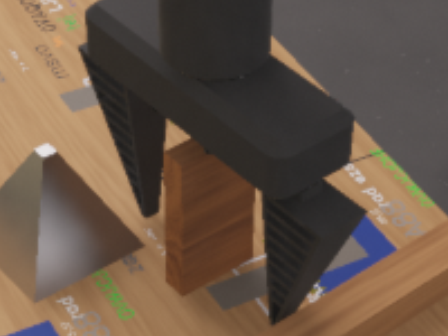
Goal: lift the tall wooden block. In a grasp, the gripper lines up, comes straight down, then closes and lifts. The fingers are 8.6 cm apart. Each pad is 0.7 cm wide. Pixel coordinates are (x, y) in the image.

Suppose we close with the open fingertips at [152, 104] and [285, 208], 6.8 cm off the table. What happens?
It's held firmly, and lifts cleanly.
